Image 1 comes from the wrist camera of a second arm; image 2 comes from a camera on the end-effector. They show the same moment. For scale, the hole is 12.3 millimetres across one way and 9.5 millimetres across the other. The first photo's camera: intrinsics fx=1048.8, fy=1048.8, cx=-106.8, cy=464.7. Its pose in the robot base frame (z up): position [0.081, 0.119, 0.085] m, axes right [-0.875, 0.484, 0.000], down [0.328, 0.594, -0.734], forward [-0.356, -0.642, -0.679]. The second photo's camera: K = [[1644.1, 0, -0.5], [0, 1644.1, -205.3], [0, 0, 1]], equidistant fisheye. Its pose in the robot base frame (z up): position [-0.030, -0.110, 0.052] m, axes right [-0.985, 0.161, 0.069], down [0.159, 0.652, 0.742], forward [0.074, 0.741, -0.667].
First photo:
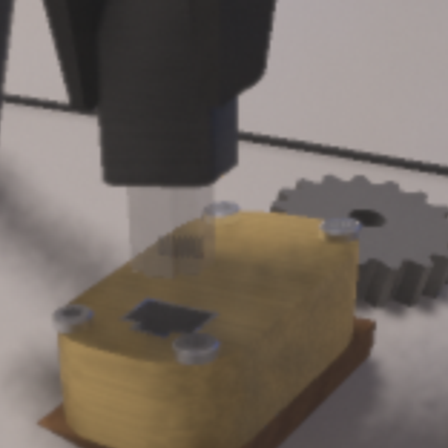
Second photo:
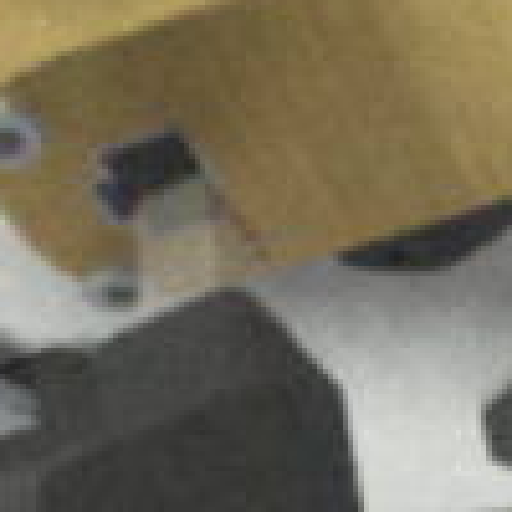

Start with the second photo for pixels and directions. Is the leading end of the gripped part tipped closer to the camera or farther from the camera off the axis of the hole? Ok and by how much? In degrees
4° farther
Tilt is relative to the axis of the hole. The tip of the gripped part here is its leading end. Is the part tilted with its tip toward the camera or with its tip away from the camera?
It's tilted 4° with its tip away from the camera.
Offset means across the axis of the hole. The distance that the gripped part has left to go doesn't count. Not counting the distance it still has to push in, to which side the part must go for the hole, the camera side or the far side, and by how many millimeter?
To the far side, 2.7 mm.
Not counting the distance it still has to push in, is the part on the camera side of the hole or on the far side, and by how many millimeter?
On the camera side, 2.7 mm.
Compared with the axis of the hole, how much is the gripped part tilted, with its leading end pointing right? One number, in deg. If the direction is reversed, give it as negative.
-2
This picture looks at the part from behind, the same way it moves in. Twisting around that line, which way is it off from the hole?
Counterclockwise.
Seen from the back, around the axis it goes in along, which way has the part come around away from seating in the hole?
Counterclockwise
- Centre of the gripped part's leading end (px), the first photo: (173, 266)
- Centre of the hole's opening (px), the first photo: (168, 316)
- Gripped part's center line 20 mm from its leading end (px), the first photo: (168, 143)
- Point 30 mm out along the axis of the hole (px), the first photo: (164, 135)
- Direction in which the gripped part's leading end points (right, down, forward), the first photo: [0.16, 0.86, 0.48]
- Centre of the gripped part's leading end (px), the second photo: (207, 226)
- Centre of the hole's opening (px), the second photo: (167, 184)
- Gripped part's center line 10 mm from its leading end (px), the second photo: (217, 320)
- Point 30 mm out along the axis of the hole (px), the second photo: (179, 490)
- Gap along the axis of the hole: 6.9 mm
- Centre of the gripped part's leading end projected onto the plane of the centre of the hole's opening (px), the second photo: (202, 162)
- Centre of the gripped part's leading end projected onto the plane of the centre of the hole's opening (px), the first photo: (174, 305)
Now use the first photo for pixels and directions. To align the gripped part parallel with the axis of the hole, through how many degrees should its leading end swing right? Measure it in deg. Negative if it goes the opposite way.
-1
